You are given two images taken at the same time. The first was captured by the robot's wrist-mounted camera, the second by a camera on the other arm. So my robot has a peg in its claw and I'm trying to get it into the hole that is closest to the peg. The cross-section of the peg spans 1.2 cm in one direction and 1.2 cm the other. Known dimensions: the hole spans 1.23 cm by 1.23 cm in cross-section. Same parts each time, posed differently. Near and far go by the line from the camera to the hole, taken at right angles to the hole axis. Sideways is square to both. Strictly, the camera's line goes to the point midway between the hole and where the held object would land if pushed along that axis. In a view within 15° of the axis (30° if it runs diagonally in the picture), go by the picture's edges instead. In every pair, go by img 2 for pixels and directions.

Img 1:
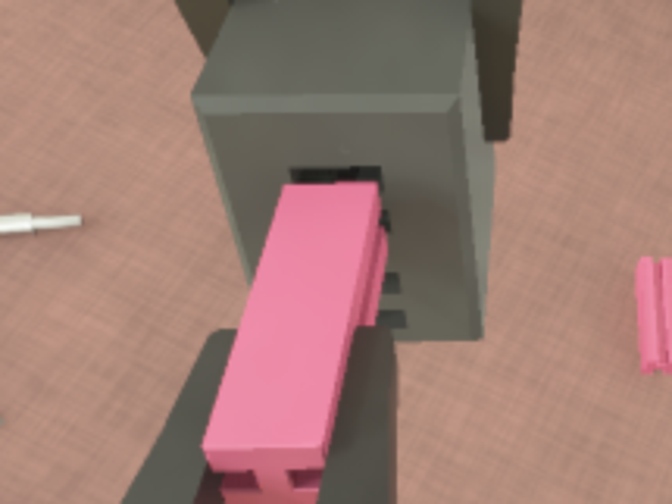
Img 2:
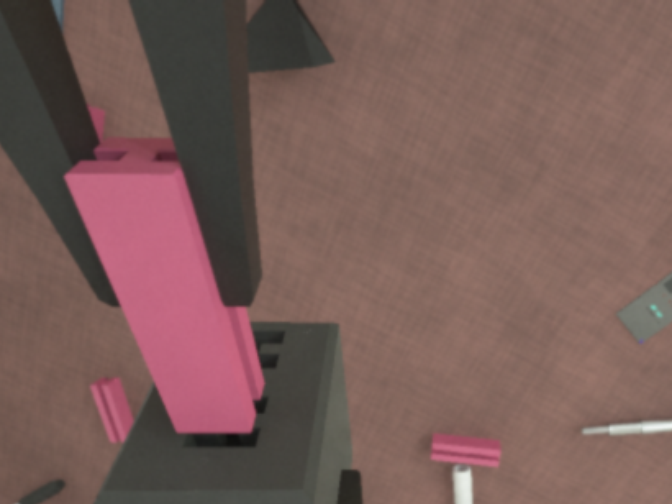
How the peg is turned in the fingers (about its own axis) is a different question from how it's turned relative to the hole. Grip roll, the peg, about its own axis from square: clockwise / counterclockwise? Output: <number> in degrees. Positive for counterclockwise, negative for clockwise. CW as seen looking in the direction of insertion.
0
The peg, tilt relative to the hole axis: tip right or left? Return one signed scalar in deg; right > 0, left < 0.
0
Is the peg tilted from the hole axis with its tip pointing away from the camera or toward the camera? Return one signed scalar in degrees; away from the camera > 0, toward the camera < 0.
0
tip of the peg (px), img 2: x=223, y=407
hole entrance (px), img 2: x=227, y=420
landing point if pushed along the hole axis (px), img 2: x=227, y=420
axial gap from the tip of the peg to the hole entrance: 3.2 mm

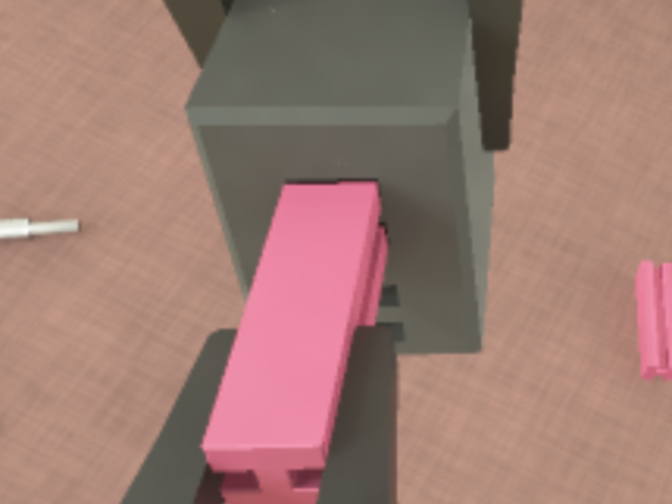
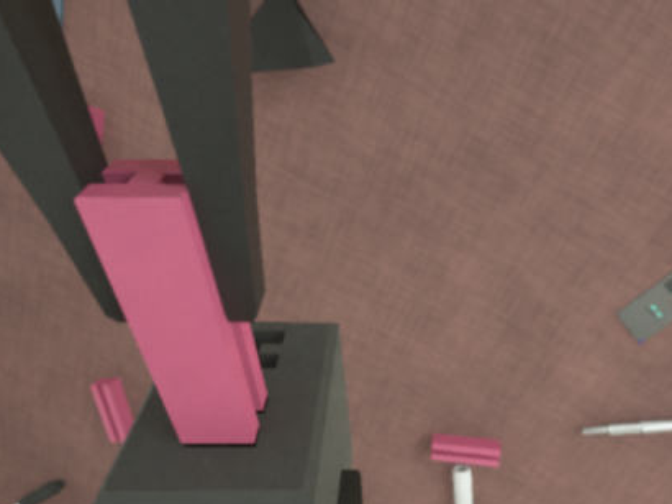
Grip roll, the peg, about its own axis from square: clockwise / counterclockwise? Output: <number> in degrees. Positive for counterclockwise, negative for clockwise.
0
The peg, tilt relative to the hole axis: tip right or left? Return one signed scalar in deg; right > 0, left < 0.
0
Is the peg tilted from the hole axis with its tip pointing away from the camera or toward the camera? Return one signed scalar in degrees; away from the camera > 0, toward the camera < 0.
0
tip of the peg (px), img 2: x=226, y=418
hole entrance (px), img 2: x=227, y=420
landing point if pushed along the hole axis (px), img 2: x=227, y=420
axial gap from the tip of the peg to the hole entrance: 0.6 mm

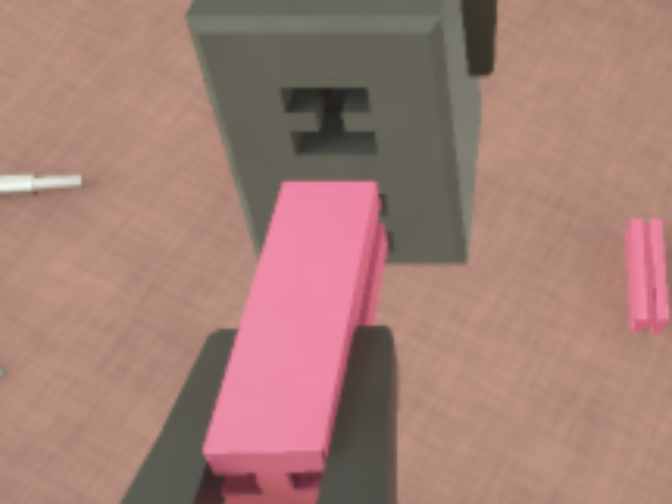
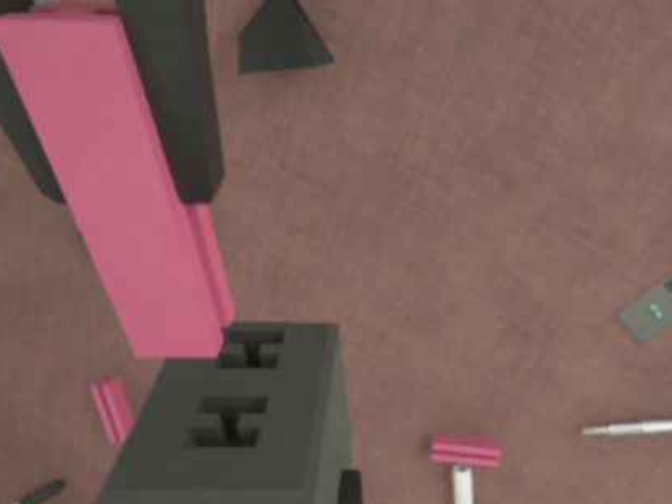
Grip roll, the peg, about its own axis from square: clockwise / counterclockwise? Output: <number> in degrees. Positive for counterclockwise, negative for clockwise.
0
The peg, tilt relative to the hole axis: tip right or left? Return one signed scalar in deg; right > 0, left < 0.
0
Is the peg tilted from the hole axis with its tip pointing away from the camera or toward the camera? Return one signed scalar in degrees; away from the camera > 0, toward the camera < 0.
-1
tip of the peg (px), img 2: x=188, y=334
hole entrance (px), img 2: x=227, y=420
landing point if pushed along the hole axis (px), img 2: x=214, y=407
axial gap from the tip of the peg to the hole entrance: 16.5 mm

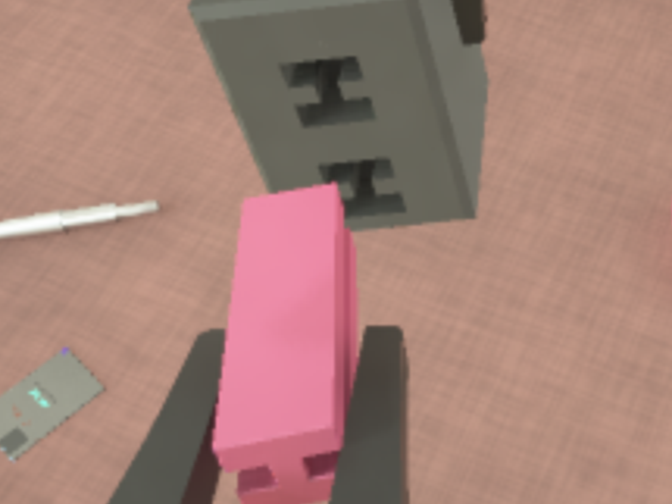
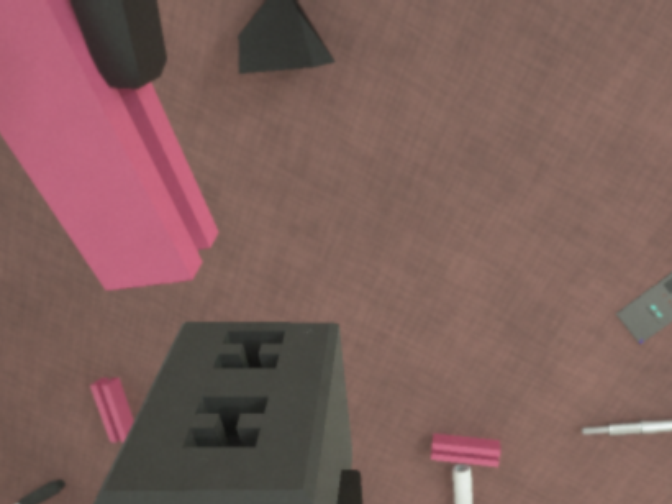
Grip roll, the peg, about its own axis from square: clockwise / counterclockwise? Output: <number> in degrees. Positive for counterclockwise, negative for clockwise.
+5
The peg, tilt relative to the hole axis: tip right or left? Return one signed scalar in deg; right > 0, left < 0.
+9
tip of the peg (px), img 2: x=165, y=261
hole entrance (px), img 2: x=227, y=420
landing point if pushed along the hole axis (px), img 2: x=220, y=418
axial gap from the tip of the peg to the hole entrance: 31.0 mm
